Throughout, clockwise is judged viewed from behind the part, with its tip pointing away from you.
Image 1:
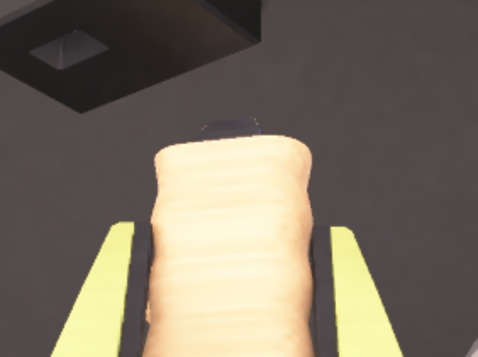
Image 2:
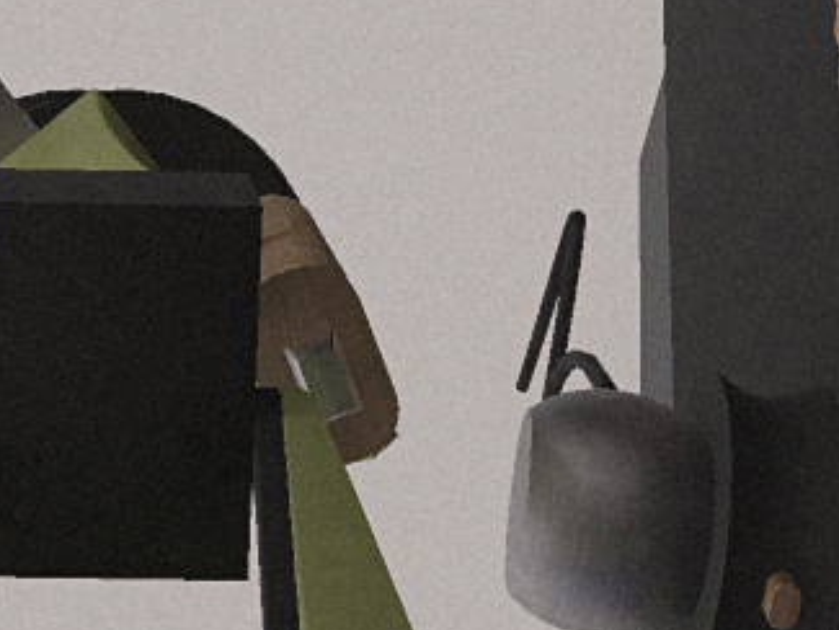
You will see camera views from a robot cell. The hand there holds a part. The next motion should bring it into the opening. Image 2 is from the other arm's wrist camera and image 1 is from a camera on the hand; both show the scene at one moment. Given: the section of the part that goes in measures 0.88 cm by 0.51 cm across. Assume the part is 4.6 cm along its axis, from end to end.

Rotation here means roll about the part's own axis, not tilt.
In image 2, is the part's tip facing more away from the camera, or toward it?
toward

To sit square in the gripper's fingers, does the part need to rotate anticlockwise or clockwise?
clockwise
